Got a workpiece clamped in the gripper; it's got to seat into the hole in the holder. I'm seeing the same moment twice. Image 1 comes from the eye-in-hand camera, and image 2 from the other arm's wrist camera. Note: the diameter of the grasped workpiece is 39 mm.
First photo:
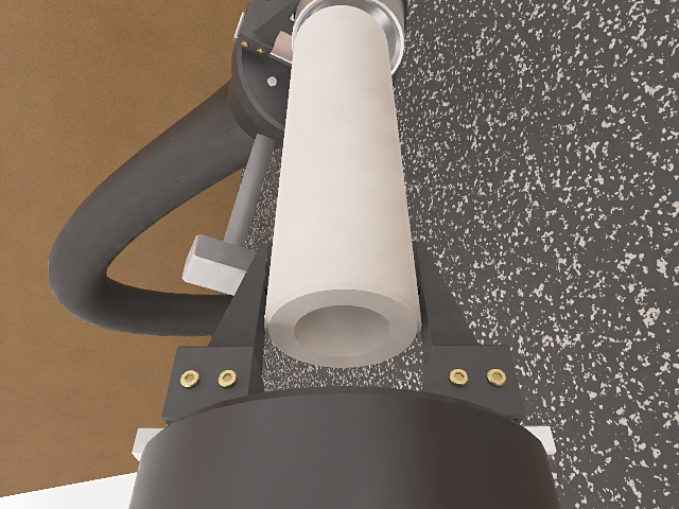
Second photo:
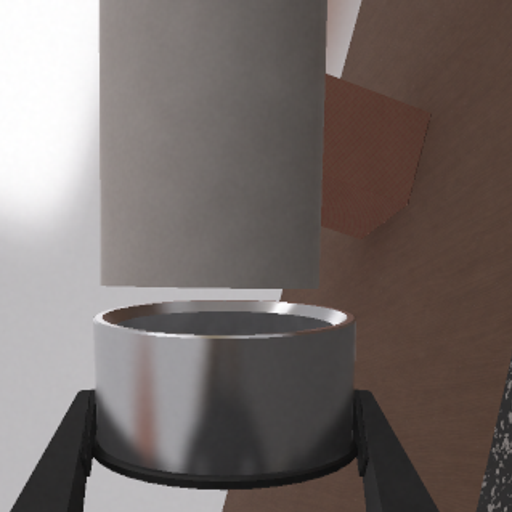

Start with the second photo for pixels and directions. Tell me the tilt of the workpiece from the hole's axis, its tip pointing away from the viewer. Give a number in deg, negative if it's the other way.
-5

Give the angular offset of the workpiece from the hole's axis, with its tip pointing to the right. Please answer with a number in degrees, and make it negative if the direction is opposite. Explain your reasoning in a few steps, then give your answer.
Tip at [210, 287]
30 mm back along its center line: [212, 114]
If it were straight, that would be at [209, 111]
The difference has a component of 2.7 px to the right
At about 5.77 px/mm, that's 2.7 / 5.77 = 0.5 mm
Its rear end leans asin(0.5 / 30) = 1° that way, so its tip points to the left
Answer: -1
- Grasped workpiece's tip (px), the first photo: [340, 52]
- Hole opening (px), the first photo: [347, 47]
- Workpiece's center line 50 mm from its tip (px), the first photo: [341, 126]
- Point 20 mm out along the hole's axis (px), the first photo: [345, 76]
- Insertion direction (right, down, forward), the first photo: [0.05, -0.81, 0.58]
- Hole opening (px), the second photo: [224, 314]
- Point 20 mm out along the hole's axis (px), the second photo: [224, 202]
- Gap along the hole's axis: 5.1 mm
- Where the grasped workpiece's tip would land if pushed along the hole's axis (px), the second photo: [210, 315]
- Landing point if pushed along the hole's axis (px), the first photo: [341, 45]
